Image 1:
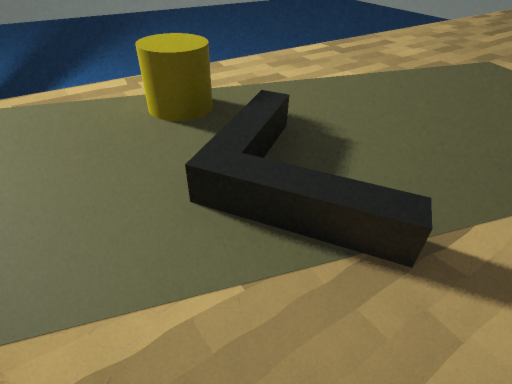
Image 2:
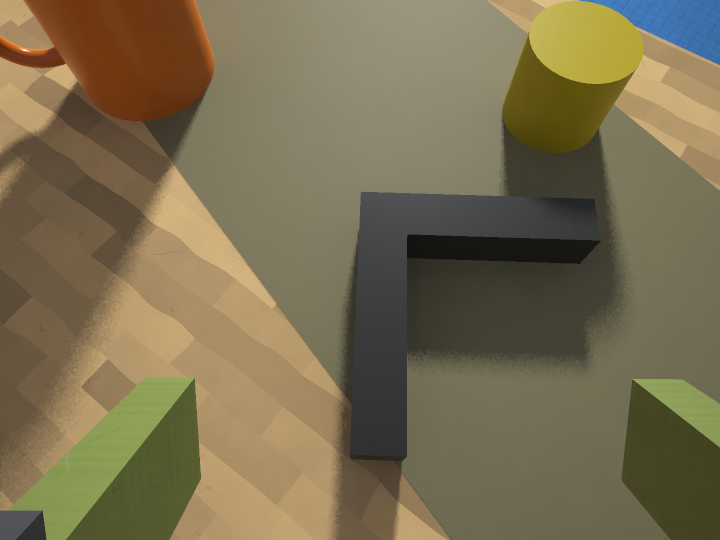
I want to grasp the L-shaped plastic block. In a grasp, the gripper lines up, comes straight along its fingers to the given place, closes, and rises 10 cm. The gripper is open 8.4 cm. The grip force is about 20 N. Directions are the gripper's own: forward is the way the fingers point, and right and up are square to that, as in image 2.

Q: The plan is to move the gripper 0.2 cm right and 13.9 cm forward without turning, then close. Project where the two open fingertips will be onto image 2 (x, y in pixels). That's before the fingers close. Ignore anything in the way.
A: [296, 278] and [478, 279]

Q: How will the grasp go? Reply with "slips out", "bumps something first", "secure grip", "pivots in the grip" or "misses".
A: secure grip

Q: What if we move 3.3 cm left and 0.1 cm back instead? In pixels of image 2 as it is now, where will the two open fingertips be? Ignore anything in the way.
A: [30, 427] and [456, 428]

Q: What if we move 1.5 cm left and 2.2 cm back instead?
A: [62, 491] and [593, 493]

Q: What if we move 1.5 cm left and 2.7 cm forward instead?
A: [175, 372] and [511, 373]

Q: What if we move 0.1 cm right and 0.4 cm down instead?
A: [206, 445] and [625, 447]

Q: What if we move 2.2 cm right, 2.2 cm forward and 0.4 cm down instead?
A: [320, 395] and [669, 396]

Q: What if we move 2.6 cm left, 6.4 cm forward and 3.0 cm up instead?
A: [175, 233] and [446, 234]

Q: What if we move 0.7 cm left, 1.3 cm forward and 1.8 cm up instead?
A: [180, 320] and [568, 321]
